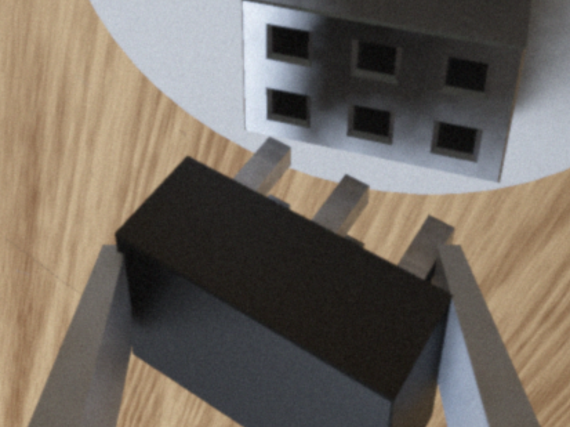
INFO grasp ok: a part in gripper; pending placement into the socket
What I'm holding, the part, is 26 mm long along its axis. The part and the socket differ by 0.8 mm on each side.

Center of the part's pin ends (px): [354, 217]
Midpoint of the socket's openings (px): [373, 94]
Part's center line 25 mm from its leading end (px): [251, 365]
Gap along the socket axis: 0.0115 m
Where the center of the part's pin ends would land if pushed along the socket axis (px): [370, 154]
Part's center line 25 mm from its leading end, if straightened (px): [311, 390]

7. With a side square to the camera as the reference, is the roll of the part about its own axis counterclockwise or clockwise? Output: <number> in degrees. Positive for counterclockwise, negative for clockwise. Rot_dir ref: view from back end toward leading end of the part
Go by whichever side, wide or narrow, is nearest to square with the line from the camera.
18.8

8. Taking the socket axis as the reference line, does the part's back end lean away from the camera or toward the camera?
Away

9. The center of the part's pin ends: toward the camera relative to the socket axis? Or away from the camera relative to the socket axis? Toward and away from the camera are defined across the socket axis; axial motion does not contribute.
Away

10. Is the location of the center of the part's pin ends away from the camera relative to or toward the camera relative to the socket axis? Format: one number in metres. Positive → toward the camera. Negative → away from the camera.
-0.0120

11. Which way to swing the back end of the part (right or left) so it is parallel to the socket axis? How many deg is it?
Right, 17.4°
